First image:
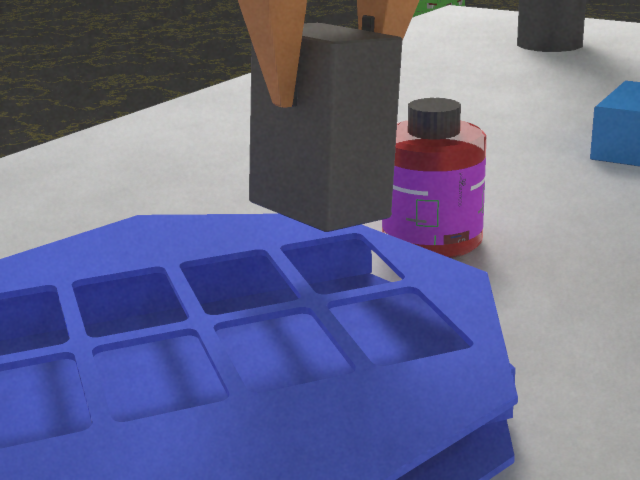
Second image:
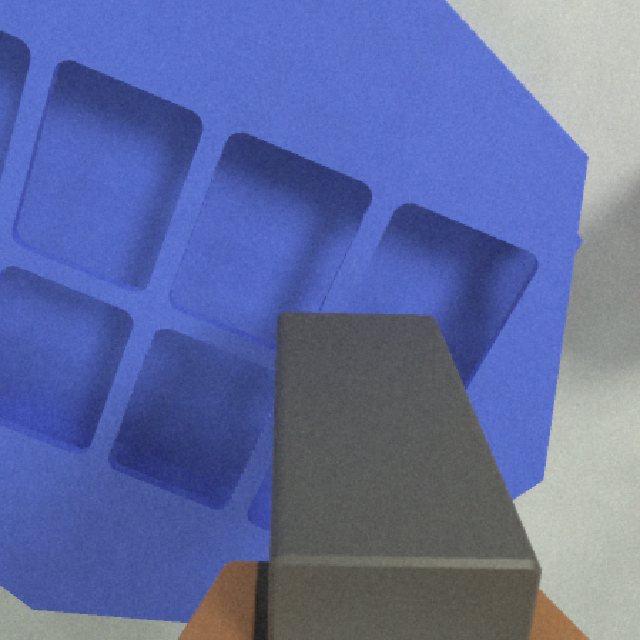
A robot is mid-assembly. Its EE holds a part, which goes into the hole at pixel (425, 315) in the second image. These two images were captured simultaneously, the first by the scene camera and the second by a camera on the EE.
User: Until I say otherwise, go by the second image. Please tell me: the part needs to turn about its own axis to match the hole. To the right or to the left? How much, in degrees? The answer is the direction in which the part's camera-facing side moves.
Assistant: 20° right
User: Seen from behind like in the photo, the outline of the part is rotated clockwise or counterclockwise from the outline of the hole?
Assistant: counterclockwise
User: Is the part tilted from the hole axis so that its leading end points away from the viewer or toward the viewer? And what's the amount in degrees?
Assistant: 1° away
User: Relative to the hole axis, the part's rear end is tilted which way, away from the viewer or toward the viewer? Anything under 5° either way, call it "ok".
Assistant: ok
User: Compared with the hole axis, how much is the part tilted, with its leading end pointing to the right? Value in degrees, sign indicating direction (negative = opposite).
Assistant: -6
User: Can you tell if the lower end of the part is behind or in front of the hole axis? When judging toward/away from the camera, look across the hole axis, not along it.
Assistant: Behind
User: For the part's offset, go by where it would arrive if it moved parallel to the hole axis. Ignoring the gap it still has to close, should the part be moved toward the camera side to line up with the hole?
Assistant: Yes
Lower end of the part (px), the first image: (318, 209)
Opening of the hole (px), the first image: (340, 261)
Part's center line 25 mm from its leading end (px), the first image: (321, 140)
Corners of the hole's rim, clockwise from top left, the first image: (277, 245), (359, 231), (408, 279), (318, 296)
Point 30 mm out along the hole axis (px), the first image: (338, 187)
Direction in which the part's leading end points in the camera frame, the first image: [-0.04, 0.95, 0.32]
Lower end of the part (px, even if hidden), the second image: (351, 409)
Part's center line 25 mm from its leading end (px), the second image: (363, 494)
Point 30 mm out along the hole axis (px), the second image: (436, 387)
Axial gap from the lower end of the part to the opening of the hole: 28.1 mm
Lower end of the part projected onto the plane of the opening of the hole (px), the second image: (354, 339)
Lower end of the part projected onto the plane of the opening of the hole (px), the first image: (321, 281)
